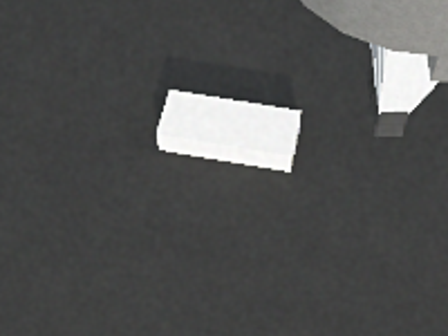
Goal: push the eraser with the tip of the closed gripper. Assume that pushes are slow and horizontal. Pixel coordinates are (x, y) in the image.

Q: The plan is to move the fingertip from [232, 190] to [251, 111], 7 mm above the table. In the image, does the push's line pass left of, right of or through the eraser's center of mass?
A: Right of it

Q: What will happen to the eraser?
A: It slides, and turns counterclockwise by about 50° (seen from above).
